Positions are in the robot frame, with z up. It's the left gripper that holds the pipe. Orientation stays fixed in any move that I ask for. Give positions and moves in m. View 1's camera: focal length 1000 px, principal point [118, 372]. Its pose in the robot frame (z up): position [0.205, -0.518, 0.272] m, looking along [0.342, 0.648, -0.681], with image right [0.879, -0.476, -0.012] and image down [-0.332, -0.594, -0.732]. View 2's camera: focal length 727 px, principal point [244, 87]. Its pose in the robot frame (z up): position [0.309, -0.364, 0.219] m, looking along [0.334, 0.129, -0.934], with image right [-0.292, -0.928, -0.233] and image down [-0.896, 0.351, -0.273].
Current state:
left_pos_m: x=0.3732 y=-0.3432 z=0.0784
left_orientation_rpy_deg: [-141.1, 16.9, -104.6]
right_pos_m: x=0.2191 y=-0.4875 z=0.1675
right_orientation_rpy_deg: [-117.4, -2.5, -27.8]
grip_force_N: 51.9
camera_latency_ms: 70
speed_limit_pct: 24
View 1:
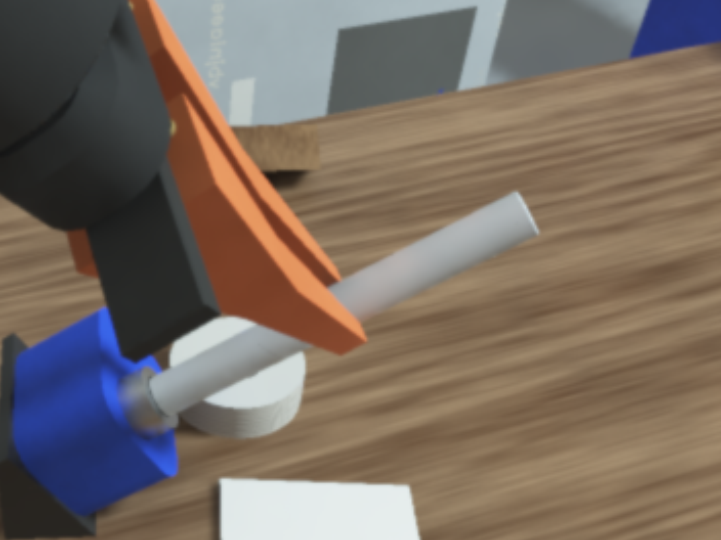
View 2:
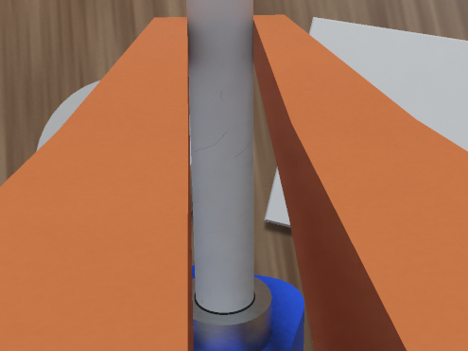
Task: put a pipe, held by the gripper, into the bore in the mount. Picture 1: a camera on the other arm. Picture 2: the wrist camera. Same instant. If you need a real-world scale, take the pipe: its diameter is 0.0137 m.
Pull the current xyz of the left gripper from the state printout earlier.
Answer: x=0.3732 y=-0.3432 z=0.0784
